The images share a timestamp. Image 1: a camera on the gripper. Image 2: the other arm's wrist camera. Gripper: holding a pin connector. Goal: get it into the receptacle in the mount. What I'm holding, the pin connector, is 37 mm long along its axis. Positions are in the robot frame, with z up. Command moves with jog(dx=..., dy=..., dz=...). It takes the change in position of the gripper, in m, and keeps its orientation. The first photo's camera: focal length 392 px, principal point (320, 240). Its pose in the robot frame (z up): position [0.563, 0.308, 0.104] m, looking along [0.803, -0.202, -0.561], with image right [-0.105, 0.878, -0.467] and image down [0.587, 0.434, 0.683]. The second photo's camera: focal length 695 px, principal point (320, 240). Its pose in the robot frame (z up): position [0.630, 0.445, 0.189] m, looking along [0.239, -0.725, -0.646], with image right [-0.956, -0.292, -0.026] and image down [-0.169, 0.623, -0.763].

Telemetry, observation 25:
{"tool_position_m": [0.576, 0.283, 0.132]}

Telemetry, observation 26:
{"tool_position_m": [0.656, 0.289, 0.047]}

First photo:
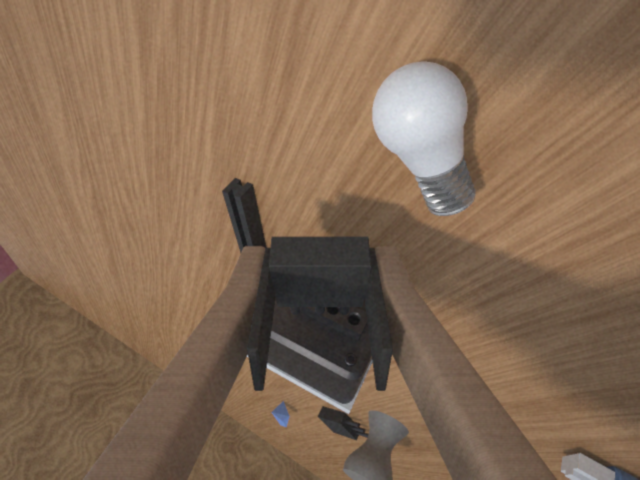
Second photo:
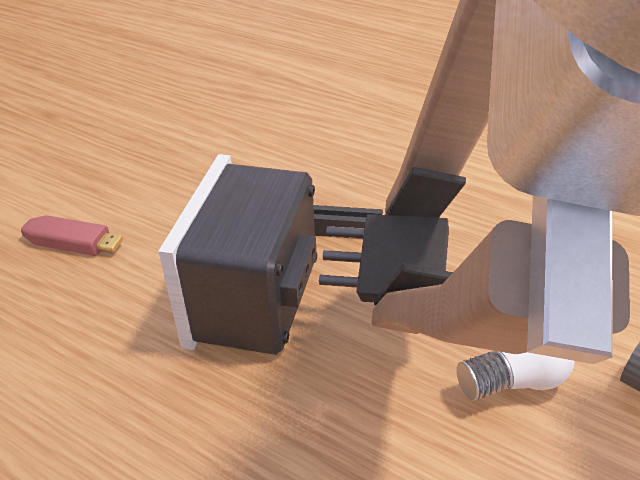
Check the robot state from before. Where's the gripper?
[0.656, 0.289, 0.047]
